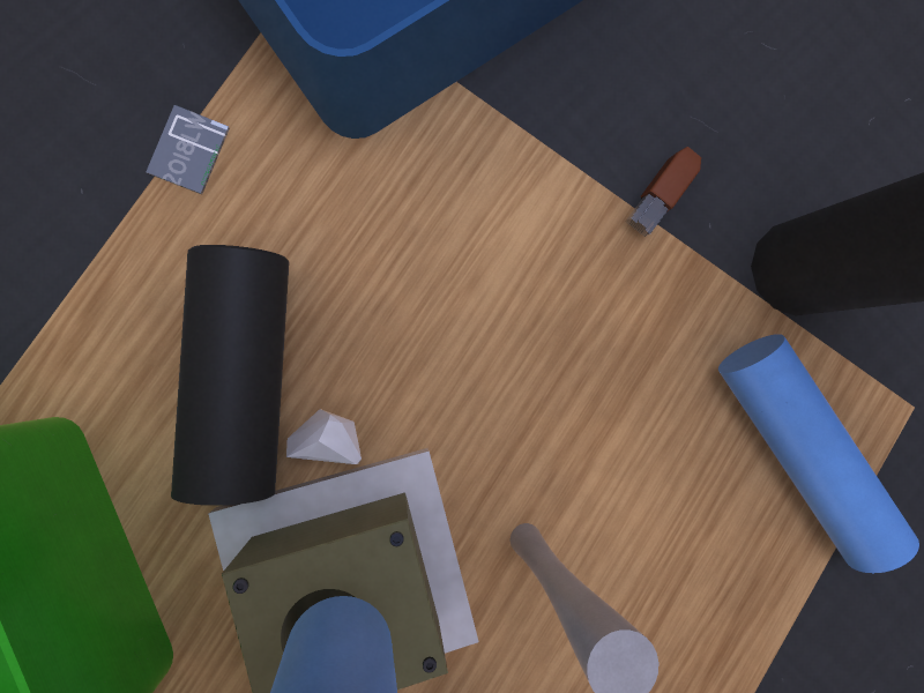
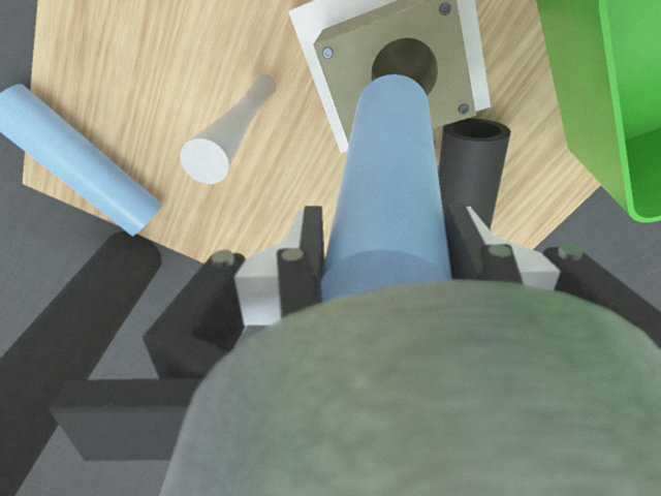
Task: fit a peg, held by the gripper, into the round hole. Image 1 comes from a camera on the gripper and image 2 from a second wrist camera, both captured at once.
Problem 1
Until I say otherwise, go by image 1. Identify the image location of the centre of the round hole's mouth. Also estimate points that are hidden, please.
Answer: (327,634)
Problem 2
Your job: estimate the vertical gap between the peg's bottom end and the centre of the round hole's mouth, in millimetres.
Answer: 28.5
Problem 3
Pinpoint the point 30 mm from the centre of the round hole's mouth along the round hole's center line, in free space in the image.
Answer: (315,682)
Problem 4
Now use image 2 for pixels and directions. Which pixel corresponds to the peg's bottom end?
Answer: (392,111)
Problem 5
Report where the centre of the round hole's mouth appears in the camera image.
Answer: (404,74)
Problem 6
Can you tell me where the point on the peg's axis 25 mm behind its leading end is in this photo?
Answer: (391,137)
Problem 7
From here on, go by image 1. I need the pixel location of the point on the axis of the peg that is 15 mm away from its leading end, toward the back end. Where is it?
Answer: (337,672)
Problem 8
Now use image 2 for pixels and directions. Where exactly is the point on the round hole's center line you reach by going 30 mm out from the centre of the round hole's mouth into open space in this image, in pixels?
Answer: (408,92)
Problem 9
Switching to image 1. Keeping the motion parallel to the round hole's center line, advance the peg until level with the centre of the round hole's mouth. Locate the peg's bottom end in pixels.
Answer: (347,609)
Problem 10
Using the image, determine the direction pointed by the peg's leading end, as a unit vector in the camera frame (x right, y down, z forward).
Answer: [-0.17, 0.11, 0.98]
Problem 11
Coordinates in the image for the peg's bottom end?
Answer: (339,650)
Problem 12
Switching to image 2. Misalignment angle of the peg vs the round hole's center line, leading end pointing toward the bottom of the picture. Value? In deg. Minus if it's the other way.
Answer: -5
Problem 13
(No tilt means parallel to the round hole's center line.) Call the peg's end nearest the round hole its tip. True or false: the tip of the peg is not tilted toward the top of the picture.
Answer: False
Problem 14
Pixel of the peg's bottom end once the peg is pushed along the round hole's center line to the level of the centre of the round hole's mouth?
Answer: (390,92)
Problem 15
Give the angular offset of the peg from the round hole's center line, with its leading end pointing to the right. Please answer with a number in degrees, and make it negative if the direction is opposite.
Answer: +2
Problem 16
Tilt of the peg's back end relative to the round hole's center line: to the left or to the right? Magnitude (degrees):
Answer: 2° left
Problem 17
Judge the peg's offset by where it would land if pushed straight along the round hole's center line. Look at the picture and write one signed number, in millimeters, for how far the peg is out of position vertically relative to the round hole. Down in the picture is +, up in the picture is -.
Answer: +8.7 mm
